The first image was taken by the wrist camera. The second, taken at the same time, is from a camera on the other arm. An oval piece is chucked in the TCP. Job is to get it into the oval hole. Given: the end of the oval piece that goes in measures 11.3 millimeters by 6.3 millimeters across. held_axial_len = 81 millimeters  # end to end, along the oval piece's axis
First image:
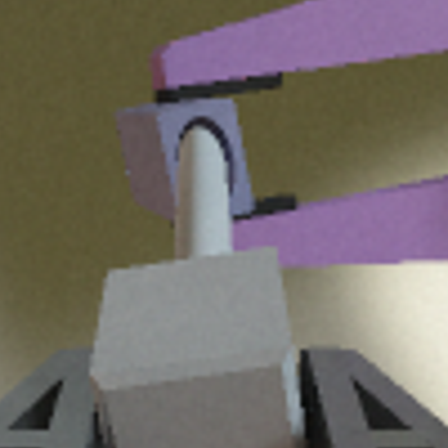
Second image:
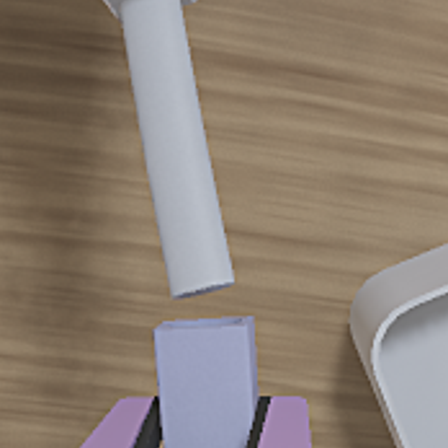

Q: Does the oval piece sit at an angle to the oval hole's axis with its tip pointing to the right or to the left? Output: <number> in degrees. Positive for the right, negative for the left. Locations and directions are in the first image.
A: +11
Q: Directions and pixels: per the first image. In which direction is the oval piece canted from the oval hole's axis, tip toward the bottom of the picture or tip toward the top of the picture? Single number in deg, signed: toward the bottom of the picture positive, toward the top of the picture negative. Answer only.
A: -13
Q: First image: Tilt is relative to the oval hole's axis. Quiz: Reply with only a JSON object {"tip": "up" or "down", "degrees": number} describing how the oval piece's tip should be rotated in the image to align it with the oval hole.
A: {"tip": "down", "degrees": 13}
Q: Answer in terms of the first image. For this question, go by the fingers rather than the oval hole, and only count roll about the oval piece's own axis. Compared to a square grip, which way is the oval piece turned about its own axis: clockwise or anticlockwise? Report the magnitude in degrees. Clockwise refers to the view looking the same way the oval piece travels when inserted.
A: anticlockwise, 9°
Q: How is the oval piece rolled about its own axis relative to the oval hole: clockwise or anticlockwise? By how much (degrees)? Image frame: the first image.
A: clockwise, 2°
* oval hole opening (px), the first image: (206, 163)
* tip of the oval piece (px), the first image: (202, 168)
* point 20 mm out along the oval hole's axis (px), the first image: (239, 170)
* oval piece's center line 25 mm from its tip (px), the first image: (203, 227)
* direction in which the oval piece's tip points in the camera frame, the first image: [0.00, -0.44, 0.90]
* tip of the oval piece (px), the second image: (203, 291)
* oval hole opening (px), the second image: (204, 323)
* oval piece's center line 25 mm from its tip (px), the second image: (176, 153)
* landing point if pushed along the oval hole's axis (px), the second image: (205, 321)
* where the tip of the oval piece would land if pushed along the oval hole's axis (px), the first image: (195, 166)
